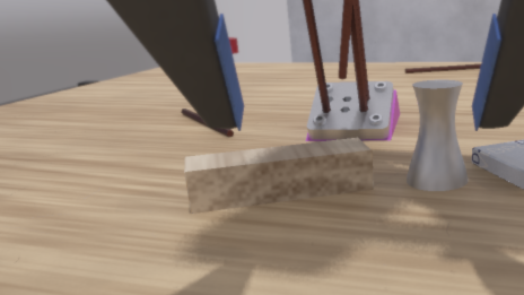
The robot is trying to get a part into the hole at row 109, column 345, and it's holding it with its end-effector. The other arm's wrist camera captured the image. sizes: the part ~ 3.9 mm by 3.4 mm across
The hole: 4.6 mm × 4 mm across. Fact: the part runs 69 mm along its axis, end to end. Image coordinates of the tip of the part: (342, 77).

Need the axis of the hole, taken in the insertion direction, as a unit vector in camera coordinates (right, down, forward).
[0.10, 0.67, 0.74]

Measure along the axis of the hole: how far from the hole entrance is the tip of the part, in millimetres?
21.1 mm

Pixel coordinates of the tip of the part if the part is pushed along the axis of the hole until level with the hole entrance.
(348, 117)

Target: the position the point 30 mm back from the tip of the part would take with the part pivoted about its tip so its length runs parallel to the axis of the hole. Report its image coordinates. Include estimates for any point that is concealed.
(332, 9)

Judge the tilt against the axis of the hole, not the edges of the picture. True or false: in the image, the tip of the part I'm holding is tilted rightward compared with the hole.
False

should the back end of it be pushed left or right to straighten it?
left

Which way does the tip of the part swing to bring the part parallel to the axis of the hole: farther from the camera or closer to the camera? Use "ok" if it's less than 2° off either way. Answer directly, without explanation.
closer

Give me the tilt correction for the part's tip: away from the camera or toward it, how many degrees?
Toward the camera, 5°

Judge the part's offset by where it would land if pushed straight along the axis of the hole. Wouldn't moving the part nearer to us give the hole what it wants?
No

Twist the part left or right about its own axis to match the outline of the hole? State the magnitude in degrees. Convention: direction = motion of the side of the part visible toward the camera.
Unclear from this view: somewhere between 4° right and 54° right. A closer look or another angle would help.
